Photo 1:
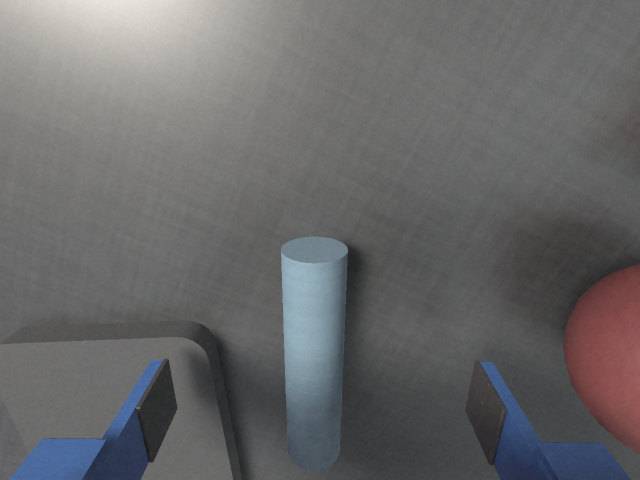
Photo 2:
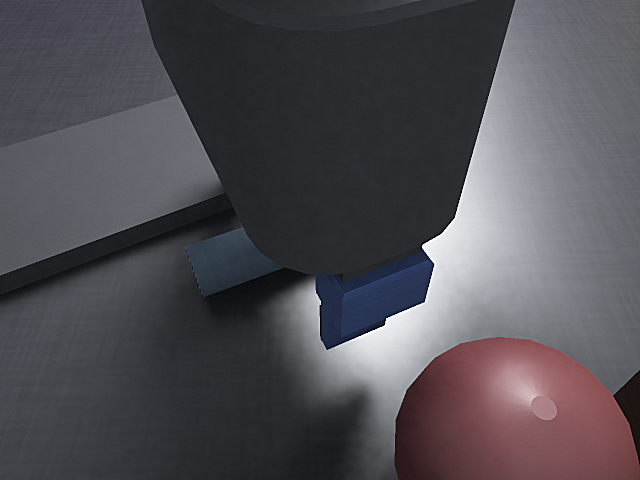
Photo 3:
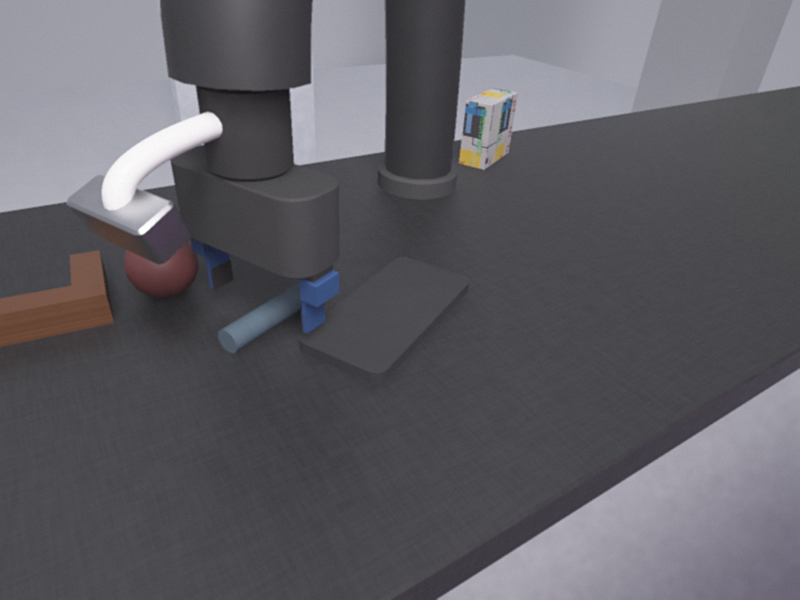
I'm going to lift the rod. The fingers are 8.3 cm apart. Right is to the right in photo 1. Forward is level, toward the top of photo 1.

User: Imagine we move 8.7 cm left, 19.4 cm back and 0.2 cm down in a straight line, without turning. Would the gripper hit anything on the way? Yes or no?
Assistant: No
